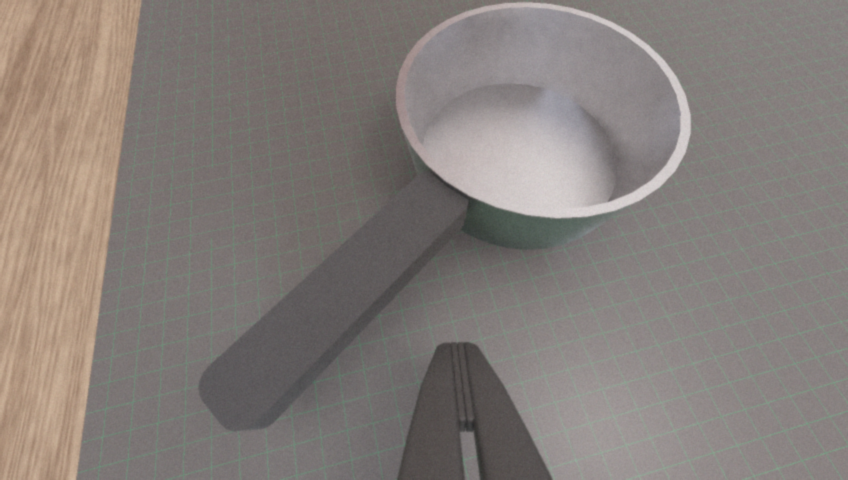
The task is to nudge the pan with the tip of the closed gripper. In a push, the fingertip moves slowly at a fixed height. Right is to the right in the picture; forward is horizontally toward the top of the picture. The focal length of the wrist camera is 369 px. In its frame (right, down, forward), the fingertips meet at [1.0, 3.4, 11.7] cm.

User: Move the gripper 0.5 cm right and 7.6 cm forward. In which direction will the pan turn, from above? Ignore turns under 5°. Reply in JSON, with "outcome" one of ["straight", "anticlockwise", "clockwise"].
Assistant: {"outcome": "clockwise"}
